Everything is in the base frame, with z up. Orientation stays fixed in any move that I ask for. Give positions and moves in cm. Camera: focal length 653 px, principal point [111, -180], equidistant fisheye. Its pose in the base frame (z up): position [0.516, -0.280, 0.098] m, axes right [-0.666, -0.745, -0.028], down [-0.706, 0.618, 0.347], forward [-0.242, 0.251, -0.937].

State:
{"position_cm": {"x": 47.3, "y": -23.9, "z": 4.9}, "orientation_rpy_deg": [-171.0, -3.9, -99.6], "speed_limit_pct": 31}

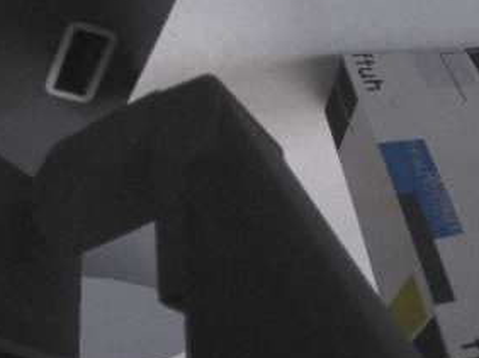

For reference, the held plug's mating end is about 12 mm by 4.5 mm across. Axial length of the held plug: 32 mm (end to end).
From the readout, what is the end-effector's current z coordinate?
4.9

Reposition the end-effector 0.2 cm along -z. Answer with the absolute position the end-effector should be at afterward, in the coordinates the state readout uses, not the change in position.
{"x": 47.3, "y": -23.9, "z": 4.7}

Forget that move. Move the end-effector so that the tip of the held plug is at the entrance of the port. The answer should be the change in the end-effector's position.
{"x": 1.1, "y": 0.0, "z": -0.3}
